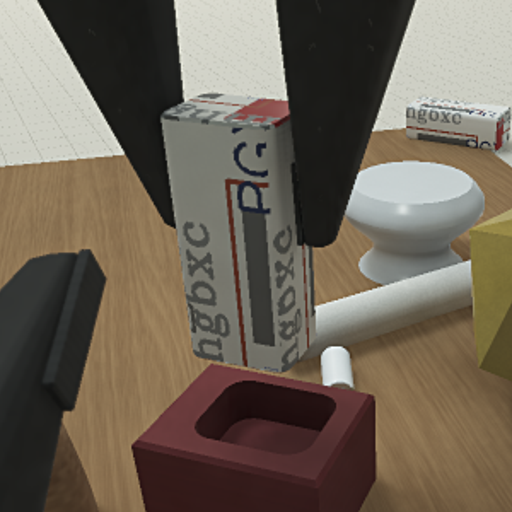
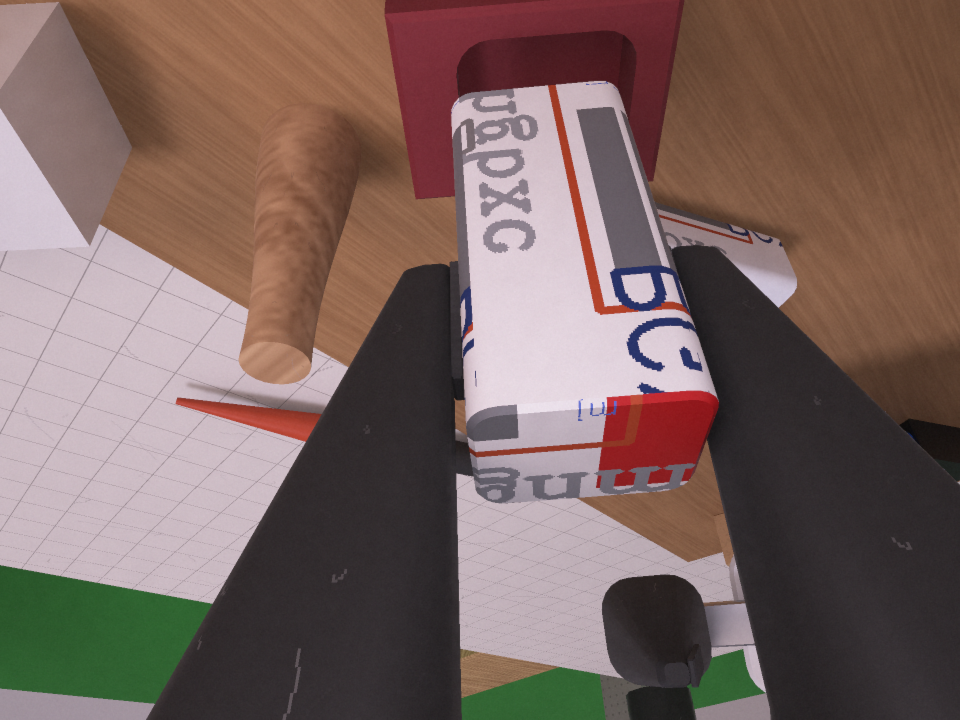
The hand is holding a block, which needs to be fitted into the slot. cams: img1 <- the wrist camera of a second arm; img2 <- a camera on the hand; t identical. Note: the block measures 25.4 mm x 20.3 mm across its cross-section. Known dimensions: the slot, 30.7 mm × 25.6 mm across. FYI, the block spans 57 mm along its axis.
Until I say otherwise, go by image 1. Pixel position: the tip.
(256, 345)
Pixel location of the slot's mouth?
(266, 415)
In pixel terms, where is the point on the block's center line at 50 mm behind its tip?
(238, 142)
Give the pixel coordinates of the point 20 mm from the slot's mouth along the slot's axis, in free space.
(259, 346)
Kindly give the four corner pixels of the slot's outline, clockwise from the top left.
(235, 377), (343, 398), (302, 459), (185, 433)
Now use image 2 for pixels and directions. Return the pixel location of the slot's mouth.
(545, 105)
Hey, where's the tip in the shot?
(535, 143)
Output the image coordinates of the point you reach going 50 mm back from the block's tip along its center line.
(579, 403)
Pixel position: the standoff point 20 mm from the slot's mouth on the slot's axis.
(558, 176)
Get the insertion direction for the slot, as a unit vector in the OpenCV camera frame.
[-0.04, -0.80, 0.60]
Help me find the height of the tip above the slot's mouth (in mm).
17.1 mm
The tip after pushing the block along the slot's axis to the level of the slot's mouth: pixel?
(526, 84)
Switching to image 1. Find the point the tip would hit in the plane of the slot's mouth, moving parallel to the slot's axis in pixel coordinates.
(262, 402)
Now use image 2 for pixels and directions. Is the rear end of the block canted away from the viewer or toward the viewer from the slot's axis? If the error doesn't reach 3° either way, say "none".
none
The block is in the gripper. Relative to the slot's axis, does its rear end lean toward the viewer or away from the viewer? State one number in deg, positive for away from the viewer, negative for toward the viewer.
-1
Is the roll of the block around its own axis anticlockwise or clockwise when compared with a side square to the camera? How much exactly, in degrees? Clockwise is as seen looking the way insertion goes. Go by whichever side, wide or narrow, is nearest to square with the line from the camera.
clockwise, 8°
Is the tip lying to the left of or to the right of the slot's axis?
left
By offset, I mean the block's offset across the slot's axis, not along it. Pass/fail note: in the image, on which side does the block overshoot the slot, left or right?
Left
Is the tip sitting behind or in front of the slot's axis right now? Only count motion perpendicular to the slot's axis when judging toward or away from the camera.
in front
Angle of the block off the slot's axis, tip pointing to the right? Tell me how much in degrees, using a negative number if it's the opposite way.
-1
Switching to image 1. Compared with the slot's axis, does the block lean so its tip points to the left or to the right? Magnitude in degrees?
left, 1°
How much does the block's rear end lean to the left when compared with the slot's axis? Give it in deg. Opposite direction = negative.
-1
